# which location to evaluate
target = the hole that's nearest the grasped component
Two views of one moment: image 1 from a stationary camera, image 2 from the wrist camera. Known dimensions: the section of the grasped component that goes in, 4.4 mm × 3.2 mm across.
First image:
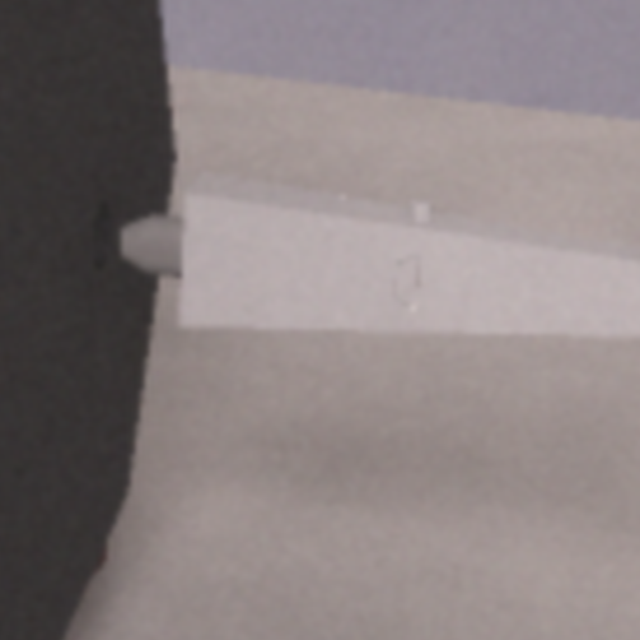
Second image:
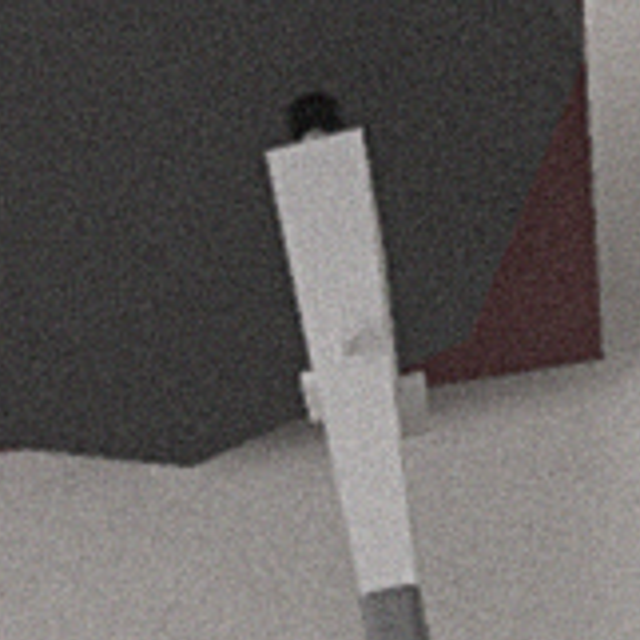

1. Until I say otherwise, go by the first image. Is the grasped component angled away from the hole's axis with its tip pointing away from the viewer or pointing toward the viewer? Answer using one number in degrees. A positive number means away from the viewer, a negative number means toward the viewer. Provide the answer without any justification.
-5.0
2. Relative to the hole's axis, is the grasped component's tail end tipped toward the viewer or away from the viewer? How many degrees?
away, 5.0 degrees
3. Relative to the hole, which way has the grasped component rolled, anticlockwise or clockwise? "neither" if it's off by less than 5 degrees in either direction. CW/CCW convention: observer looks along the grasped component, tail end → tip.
neither
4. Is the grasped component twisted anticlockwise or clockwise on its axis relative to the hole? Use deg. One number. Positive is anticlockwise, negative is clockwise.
0.0
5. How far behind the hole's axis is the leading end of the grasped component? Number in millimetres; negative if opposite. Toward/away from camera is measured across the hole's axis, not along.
+0.1
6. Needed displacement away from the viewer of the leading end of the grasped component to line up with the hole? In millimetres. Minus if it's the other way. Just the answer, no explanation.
-0.1
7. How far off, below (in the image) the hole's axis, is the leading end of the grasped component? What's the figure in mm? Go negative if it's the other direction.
+0.3
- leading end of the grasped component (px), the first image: [123, 241]
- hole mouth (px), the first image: [102, 235]
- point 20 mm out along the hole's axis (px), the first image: [369, 266]
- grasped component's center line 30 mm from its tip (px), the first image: [537, 282]
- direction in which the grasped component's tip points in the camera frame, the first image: [-0.97, -0.10, 0.21]
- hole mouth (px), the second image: [315, 122]
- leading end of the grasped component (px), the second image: [317, 143]
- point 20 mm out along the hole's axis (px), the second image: [325, 350]
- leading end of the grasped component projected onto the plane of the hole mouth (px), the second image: [316, 126]
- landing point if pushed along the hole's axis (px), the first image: [101, 239]
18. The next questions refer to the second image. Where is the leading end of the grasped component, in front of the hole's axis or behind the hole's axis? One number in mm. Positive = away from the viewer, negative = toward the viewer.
+0.3
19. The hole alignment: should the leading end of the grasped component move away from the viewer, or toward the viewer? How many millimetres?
toward, 0.3 mm
